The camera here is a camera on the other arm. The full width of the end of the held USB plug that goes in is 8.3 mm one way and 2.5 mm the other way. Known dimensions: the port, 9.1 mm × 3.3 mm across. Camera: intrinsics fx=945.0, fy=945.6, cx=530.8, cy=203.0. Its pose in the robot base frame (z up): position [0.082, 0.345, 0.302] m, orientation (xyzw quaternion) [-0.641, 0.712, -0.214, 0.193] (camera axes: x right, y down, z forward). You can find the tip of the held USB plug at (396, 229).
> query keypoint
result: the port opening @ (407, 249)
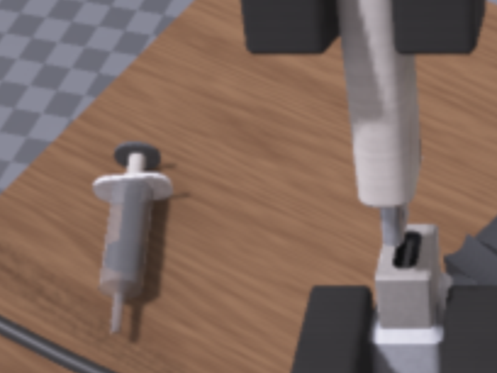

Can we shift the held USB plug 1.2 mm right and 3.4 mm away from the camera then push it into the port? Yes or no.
Yes. It's already straight, so go ahead.

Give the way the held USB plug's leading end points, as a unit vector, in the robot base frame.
[-0.42, 0.04, -0.91]

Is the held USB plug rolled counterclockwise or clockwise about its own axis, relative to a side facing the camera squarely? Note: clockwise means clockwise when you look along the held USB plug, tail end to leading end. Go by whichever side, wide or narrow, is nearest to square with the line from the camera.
clockwise

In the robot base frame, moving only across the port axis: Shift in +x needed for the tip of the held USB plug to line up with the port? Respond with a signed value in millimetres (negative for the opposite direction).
3.1

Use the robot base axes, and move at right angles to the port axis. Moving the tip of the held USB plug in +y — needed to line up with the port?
no

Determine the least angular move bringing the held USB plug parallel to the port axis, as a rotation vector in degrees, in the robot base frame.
[0, 0, 0]

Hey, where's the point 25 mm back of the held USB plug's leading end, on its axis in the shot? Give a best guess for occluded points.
(378, 38)

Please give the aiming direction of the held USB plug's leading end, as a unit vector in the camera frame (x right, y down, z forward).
[0.00, 0.85, 0.52]

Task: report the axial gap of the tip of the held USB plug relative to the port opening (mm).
5.4 mm

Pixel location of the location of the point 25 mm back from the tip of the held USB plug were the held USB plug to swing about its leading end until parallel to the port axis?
(379, 38)

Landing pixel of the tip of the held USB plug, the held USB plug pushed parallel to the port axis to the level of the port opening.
(399, 265)

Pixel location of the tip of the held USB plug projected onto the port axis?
(404, 214)
